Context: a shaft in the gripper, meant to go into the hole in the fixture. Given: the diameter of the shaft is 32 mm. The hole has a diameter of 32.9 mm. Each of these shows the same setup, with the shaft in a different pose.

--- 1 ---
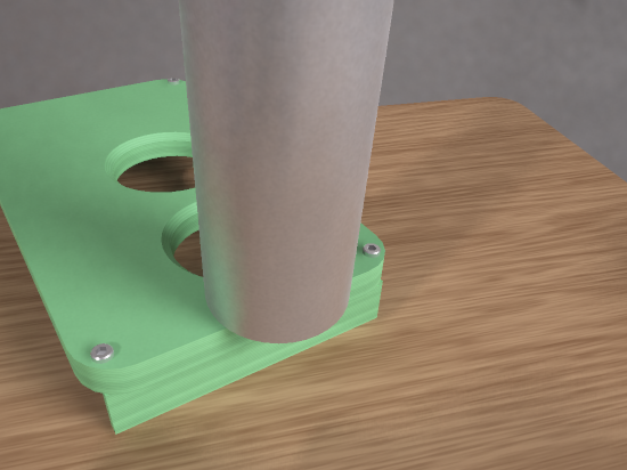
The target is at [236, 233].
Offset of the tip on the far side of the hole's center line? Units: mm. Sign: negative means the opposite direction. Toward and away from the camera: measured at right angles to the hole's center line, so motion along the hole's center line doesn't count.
-22.6
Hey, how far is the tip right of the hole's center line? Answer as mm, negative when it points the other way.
+9.5
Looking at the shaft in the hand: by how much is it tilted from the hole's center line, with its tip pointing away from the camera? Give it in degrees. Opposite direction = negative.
+4
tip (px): [277, 287]
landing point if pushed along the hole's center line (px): [277, 292]

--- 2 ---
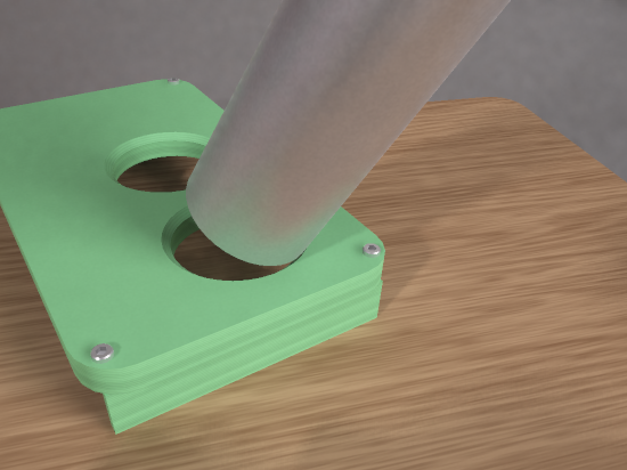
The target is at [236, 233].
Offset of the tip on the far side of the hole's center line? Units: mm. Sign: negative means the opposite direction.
-3.4
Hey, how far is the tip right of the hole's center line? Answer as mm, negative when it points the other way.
+3.6
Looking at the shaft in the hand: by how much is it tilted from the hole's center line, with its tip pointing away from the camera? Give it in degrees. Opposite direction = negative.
+14
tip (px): [250, 210]
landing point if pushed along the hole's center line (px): [251, 241]

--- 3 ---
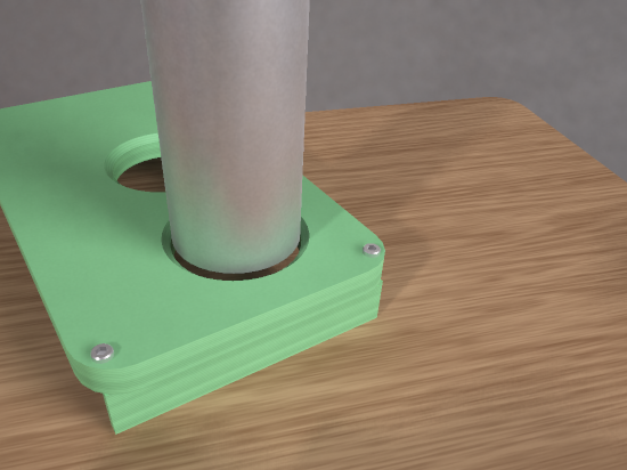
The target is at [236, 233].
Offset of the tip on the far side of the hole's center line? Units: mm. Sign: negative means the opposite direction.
0.0
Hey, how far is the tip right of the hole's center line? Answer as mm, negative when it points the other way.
+0.1
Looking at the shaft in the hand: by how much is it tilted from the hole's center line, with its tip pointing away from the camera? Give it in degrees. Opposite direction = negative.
0
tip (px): [236, 233]
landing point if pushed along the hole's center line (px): [236, 233]

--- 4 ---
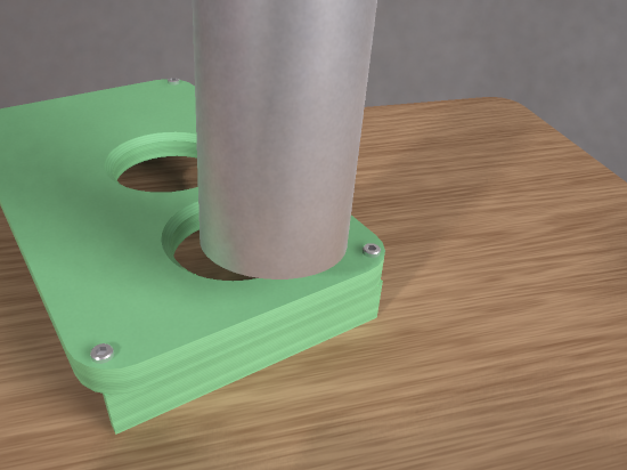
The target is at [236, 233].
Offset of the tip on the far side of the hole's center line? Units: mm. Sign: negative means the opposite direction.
-17.3
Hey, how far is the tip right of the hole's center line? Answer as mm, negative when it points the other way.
+8.8
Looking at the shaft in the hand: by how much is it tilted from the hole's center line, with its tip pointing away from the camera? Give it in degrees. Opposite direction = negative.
-7
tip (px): [273, 239]
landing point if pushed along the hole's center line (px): [273, 276]

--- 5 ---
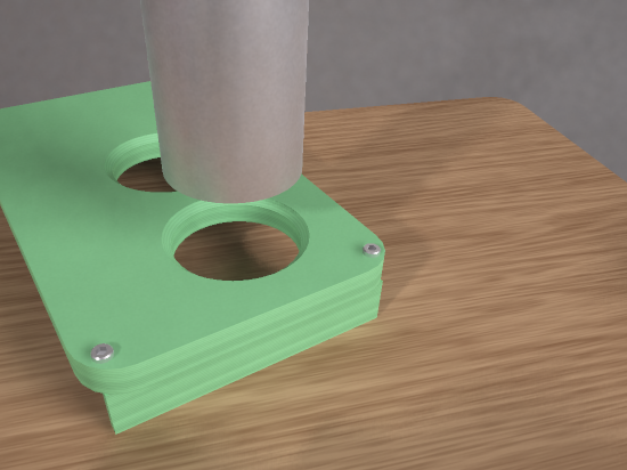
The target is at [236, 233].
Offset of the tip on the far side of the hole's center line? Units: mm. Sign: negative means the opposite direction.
0.0
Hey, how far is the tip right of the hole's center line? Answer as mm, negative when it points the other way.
0.0
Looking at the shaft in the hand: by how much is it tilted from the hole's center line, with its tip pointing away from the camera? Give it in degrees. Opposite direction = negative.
0
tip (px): [233, 166]
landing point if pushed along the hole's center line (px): [236, 233]

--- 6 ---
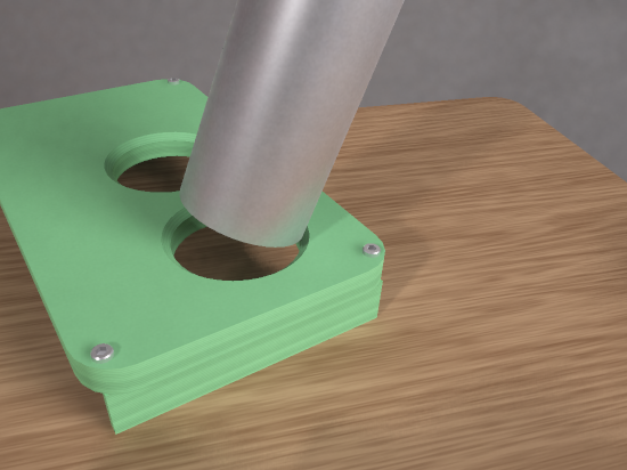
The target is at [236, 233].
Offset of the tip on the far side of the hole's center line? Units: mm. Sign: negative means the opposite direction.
+1.1
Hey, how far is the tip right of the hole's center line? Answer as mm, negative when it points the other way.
+1.9
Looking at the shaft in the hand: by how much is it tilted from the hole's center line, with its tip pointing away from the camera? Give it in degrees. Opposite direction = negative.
-7
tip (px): [243, 210]
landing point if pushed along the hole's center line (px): [243, 230]

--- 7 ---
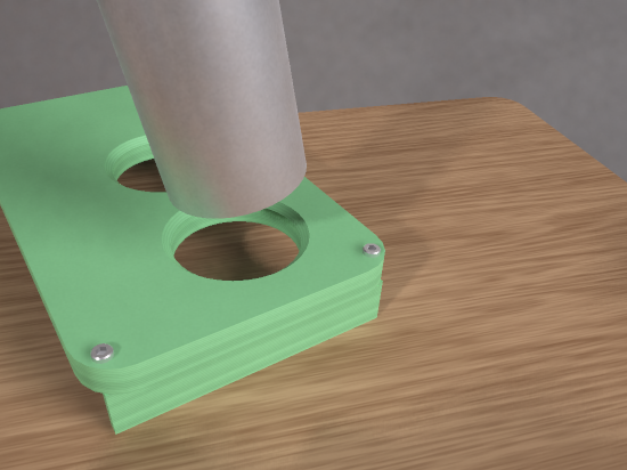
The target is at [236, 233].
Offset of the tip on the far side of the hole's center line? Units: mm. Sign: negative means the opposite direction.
-3.9
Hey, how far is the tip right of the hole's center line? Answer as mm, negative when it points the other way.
+0.7
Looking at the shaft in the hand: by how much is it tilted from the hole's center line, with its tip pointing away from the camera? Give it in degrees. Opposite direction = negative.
+1
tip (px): [236, 175]
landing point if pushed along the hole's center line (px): [239, 242]

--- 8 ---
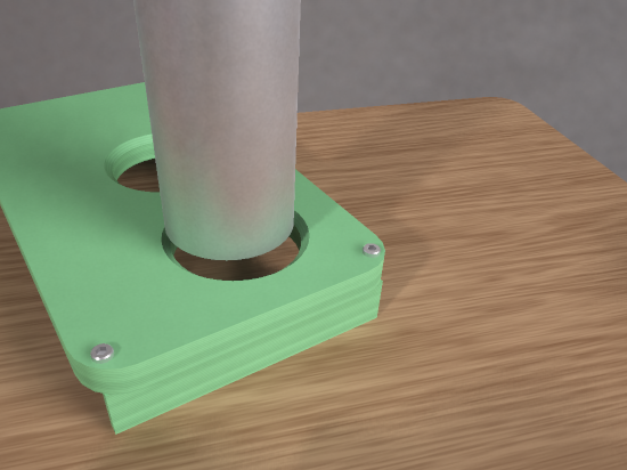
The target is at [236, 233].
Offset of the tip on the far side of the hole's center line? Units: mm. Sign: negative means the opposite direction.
+1.6
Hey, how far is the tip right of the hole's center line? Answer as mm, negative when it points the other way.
-1.4
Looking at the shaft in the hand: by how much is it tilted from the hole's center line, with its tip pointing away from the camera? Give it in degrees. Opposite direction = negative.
0
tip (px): [229, 220]
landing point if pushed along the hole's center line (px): [230, 230]
